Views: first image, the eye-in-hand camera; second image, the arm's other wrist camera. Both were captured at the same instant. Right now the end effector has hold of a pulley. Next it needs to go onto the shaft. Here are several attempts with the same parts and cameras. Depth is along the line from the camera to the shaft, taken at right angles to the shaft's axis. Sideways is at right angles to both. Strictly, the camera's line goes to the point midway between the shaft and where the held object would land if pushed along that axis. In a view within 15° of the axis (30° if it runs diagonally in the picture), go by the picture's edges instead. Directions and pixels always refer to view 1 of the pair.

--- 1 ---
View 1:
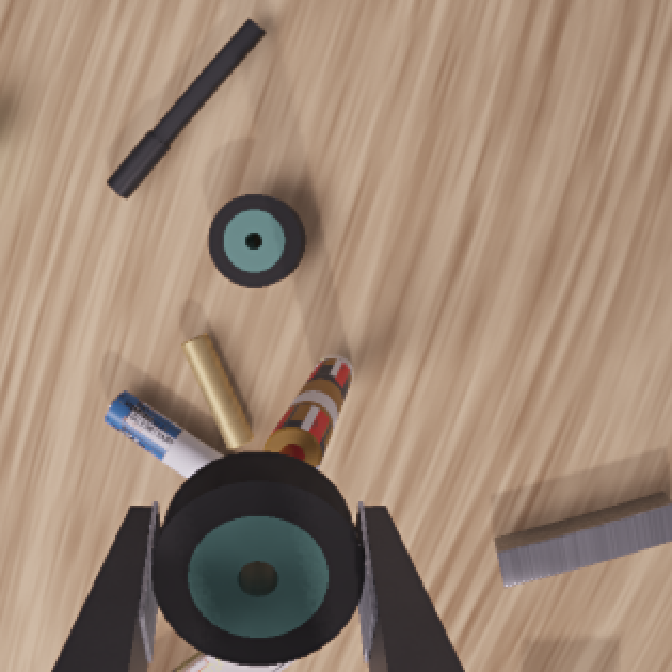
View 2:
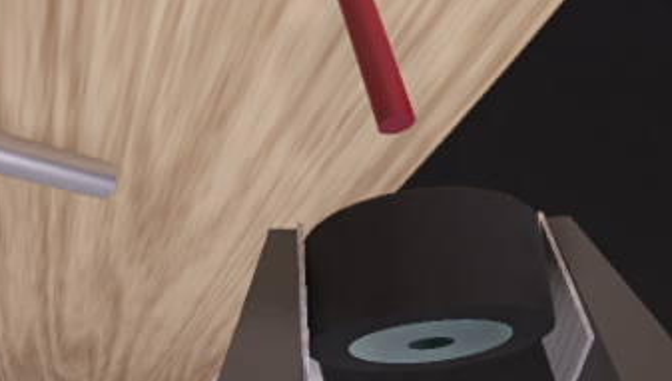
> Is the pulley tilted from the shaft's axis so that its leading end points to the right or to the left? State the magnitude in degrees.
left, 10 deg
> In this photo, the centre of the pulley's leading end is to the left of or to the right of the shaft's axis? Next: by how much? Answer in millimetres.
right, 1.5 mm
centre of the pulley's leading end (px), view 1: (258, 539)
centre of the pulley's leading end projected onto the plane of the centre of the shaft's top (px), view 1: (275, 504)
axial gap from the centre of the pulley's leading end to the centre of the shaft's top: 17.6 mm

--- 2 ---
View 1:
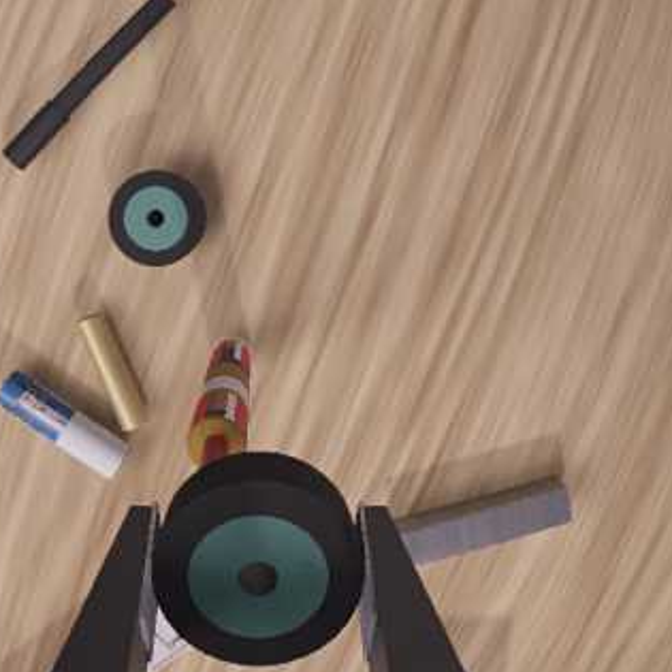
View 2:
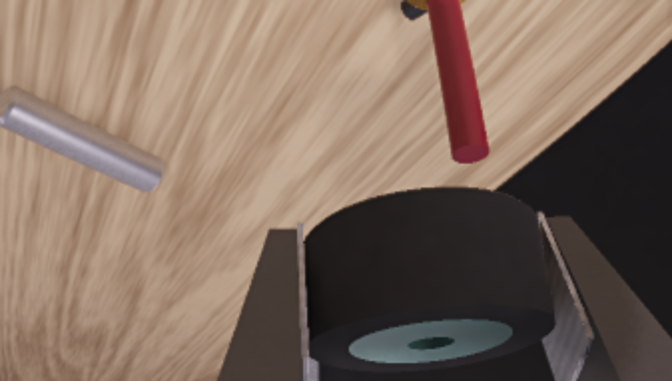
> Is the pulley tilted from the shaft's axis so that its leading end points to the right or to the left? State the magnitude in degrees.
0 deg
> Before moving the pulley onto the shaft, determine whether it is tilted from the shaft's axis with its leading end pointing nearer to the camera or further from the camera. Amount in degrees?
0 deg
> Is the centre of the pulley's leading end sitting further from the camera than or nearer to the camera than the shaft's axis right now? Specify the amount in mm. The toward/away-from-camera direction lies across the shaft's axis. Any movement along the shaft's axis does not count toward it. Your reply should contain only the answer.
further, 0.9 mm
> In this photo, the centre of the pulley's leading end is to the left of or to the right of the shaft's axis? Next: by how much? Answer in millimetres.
right, 9.4 mm
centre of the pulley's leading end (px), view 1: (258, 539)
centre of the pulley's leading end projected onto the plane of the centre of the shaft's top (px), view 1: (258, 508)
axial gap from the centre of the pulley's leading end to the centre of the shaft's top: 13.5 mm

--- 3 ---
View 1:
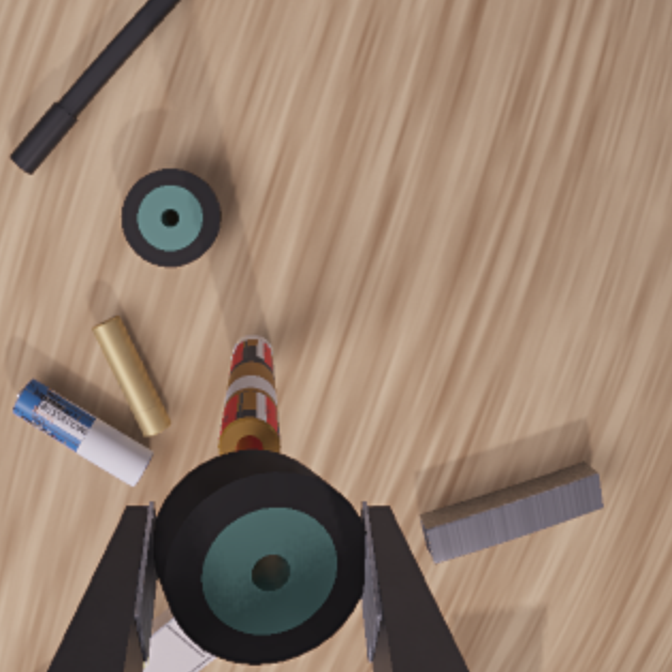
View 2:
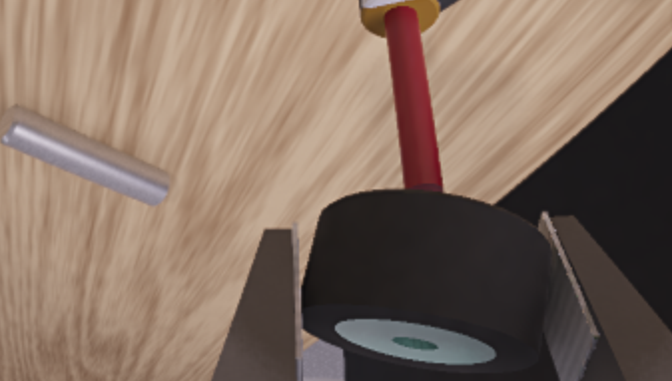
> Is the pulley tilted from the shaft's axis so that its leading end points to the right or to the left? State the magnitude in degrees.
left, 15 deg
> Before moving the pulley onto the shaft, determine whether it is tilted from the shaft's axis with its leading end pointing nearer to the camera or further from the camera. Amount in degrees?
further, 4 deg
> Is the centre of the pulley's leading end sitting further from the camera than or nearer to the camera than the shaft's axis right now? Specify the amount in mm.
further, 3.1 mm
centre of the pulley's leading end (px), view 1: (246, 539)
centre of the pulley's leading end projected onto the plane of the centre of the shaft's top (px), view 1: (247, 520)
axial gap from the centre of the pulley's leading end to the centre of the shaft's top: 8.4 mm

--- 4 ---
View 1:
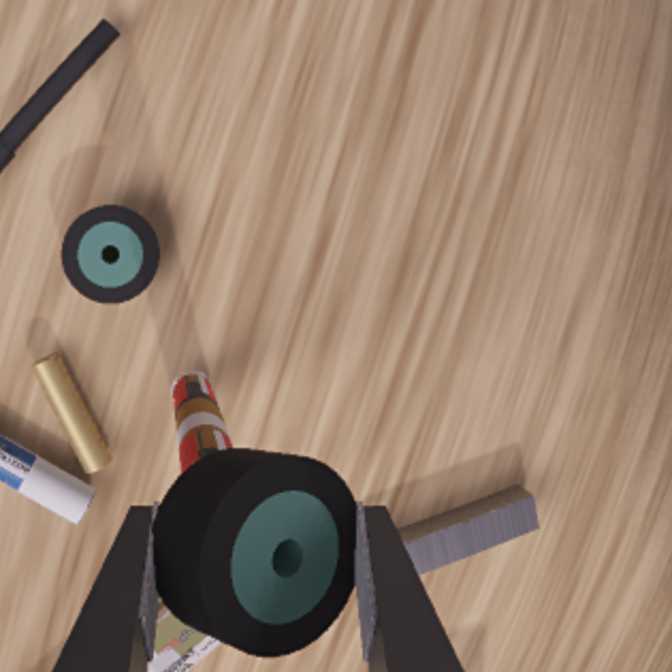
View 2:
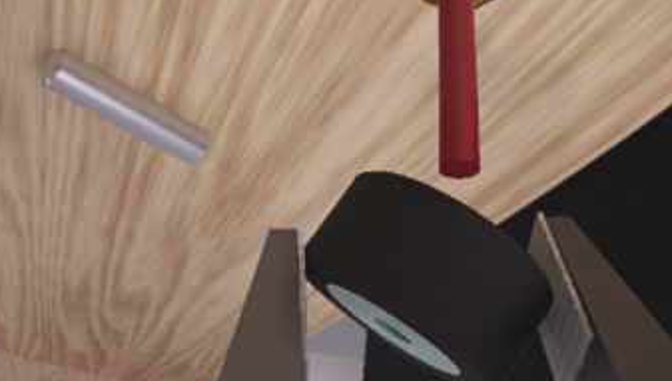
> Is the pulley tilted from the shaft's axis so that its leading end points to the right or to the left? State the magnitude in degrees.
left, 31 deg
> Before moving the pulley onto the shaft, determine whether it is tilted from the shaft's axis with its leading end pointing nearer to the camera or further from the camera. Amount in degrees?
further, 2 deg
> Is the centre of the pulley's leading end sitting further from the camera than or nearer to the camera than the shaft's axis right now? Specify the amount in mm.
nearer, 3.8 mm
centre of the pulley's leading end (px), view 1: (230, 541)
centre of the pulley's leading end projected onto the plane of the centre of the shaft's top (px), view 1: (226, 522)
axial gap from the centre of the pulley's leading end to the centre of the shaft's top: 8.7 mm

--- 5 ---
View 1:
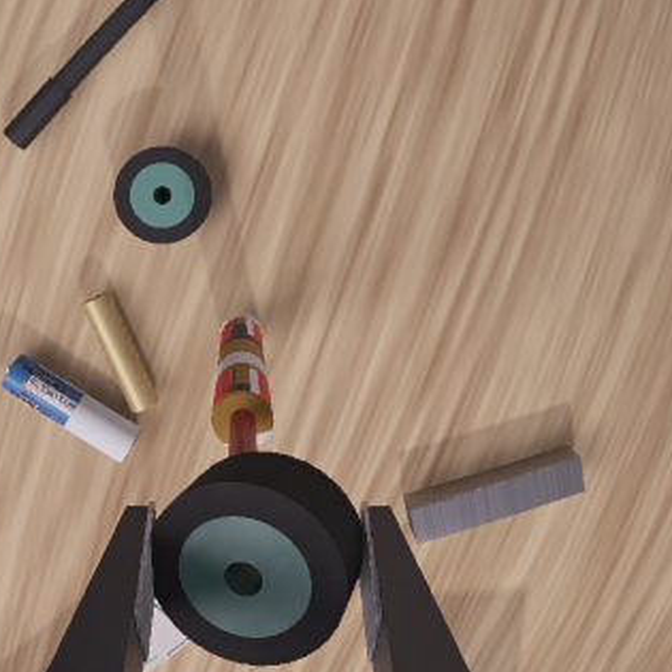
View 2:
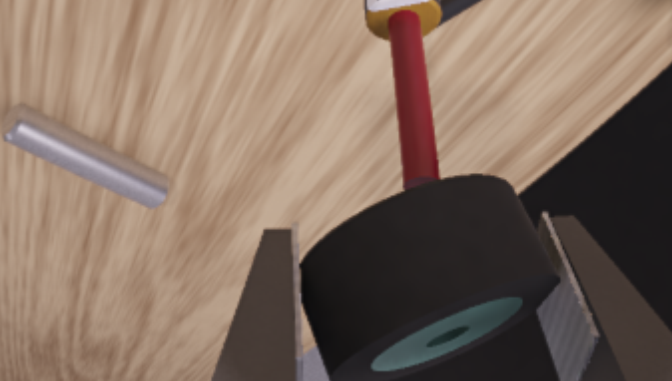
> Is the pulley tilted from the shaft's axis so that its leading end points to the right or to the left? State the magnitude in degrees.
right, 19 deg
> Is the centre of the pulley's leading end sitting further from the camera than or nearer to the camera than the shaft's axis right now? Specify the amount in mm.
further, 7.5 mm
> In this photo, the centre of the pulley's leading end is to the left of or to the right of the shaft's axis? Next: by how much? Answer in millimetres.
right, 4.1 mm
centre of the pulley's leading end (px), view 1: (271, 538)
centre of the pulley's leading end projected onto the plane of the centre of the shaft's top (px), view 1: (268, 511)
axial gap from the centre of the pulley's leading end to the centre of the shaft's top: 11.8 mm

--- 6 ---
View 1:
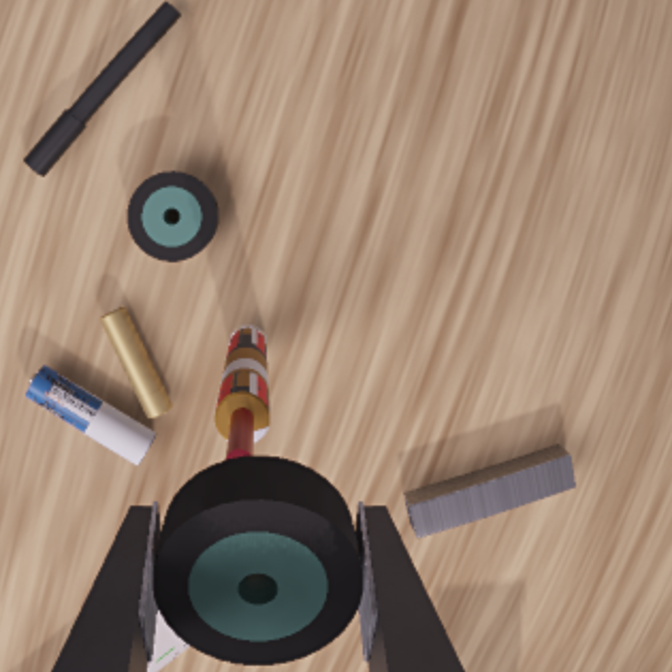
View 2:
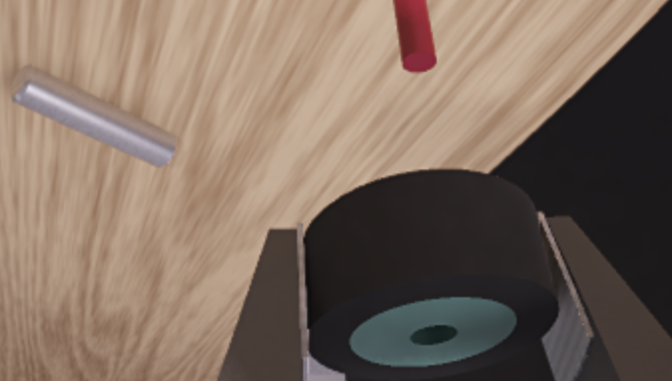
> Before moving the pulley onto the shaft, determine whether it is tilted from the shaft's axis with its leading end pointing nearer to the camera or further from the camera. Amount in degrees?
nearer, 9 deg
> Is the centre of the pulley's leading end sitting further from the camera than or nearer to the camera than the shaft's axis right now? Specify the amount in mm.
further, 2.7 mm
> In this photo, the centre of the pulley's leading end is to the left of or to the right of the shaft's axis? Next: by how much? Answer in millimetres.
right, 3.9 mm
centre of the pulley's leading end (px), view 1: (258, 537)
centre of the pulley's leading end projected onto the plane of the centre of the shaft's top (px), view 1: (258, 475)
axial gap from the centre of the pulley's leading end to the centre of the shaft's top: 31.0 mm
